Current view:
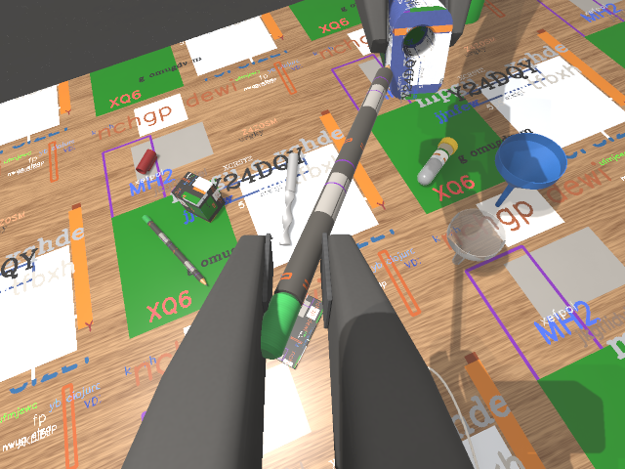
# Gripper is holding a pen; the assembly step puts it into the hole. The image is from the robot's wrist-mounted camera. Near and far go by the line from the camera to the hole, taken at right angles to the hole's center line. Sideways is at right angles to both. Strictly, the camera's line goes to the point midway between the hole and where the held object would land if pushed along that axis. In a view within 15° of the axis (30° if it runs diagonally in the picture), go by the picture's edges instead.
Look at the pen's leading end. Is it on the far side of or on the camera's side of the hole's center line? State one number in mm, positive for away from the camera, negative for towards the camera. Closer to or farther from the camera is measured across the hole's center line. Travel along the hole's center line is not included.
0
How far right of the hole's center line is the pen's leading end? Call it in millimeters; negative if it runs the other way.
-14
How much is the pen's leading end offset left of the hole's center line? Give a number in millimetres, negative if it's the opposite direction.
14
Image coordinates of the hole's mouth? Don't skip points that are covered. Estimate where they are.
[419, 44]
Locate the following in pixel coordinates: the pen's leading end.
[388, 65]
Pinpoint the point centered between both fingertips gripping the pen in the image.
[296, 249]
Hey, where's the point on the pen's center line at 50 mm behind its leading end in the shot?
[361, 128]
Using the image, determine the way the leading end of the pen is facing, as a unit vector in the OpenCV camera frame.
[0.32, -0.73, 0.61]
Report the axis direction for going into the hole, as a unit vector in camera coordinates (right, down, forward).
[0.04, -0.70, 0.71]
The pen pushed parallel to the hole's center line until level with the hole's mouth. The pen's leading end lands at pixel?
[388, 63]
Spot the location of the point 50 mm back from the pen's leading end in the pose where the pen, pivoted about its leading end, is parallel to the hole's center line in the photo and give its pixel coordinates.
[406, 119]
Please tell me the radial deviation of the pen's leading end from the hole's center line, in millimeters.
14 mm
